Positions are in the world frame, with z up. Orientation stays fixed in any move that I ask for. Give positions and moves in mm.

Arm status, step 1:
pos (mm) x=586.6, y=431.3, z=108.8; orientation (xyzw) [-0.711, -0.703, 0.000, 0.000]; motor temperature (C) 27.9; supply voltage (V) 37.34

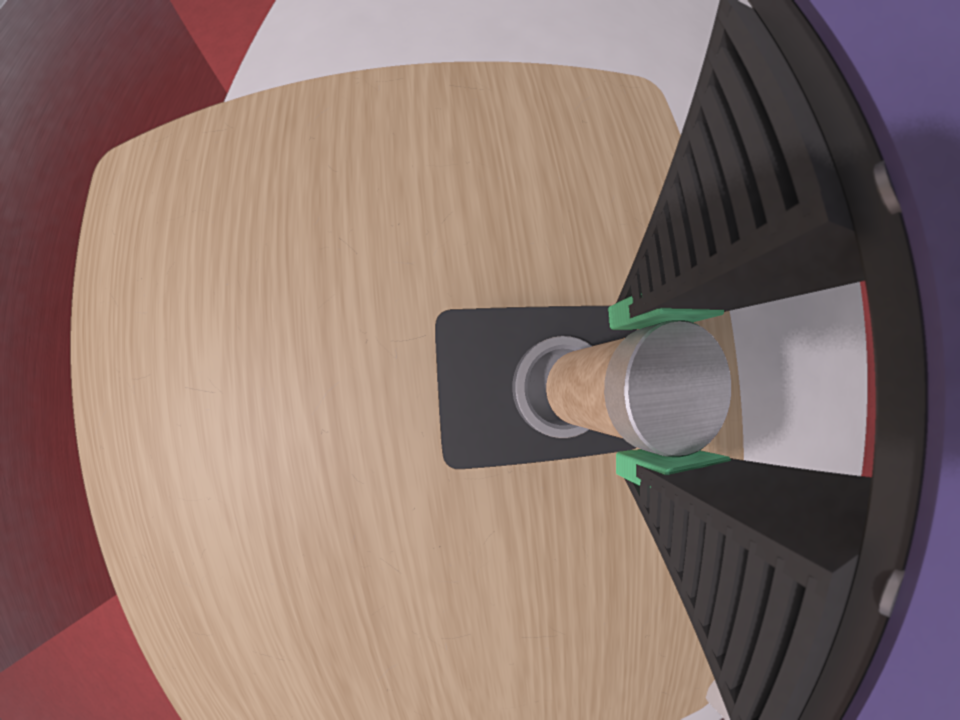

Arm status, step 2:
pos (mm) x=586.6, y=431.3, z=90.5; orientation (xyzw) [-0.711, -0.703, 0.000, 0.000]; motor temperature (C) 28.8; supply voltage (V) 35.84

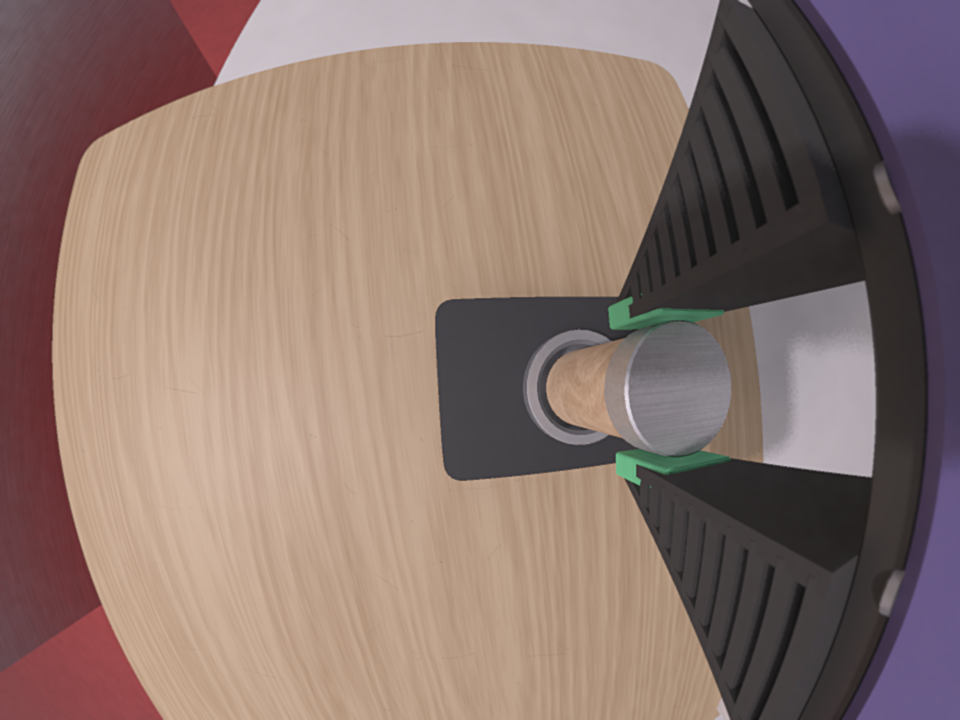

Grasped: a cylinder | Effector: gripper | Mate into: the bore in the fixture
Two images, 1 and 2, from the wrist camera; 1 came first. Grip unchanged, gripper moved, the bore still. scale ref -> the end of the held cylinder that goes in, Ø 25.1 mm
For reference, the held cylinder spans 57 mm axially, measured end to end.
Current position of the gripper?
x=586.6, y=431.3, z=90.5

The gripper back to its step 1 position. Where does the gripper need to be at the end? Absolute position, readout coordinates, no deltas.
x=586.6, y=431.3, z=108.8

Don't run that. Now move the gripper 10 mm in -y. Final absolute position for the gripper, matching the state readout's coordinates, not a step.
x=586.6, y=421.3, z=90.5

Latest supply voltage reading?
35.84 V
